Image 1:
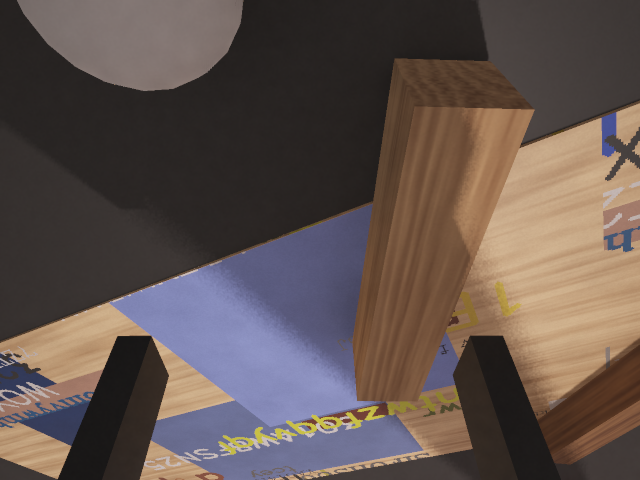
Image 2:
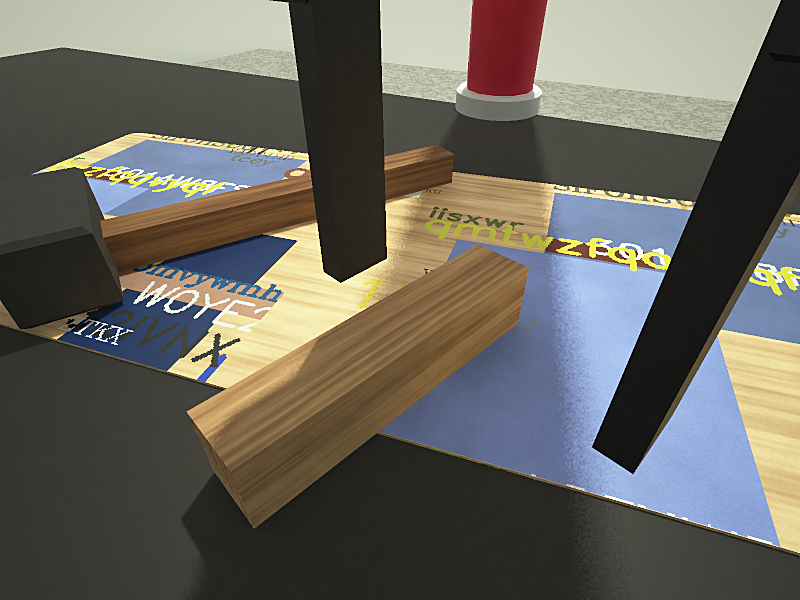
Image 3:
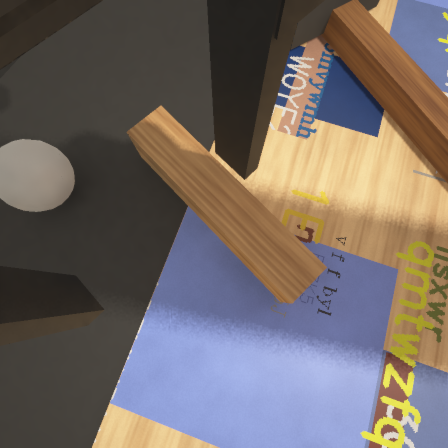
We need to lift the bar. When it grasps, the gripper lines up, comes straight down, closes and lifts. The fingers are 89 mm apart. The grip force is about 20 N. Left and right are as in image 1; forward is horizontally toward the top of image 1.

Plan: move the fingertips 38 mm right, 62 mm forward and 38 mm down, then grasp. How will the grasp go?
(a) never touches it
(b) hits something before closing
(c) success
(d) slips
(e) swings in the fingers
c

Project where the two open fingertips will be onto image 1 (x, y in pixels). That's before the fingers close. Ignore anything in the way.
[283, 98] and [615, 101]
